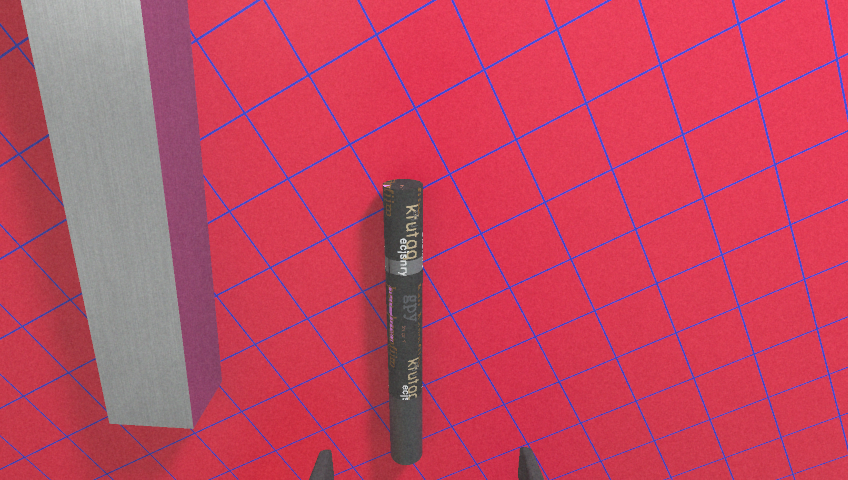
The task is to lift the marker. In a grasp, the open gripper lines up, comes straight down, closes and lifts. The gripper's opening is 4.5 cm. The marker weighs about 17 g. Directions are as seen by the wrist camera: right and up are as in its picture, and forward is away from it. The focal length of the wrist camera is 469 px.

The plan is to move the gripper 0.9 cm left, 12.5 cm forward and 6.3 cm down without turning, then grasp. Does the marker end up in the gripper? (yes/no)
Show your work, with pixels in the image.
Open fingertips: (362, 469) and (451, 468)
Their height above the table: 1.1 cm
Way in: clear.
Between the pads: nothing. They close 0.3 cm to the side of it.
Answer: no

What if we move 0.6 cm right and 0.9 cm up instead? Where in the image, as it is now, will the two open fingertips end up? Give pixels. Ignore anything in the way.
(357, 427) and (543, 424)

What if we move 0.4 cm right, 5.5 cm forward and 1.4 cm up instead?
(373, 351) and (498, 350)

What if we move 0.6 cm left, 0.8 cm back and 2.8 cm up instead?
(299, 357) and (499, 355)
